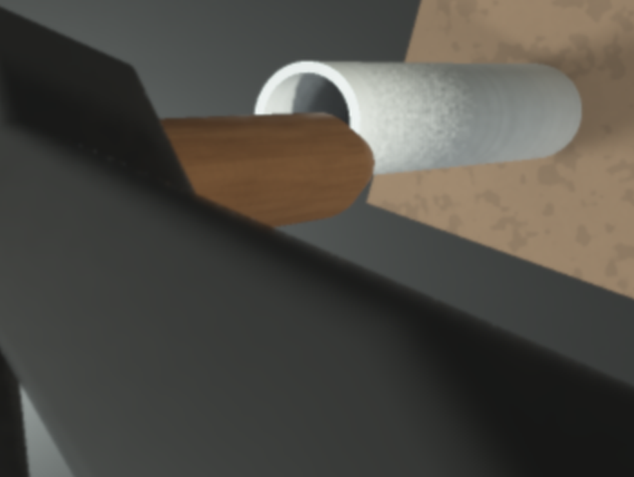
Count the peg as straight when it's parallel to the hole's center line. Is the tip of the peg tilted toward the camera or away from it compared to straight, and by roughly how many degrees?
Away from the camera, 5°
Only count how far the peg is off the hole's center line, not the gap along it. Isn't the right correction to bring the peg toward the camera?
No
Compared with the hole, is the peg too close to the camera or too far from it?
Too close
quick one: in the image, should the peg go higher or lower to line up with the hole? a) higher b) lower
a
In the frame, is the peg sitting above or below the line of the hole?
Below
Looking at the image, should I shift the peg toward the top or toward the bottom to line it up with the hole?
Shift it toward the top of the image.
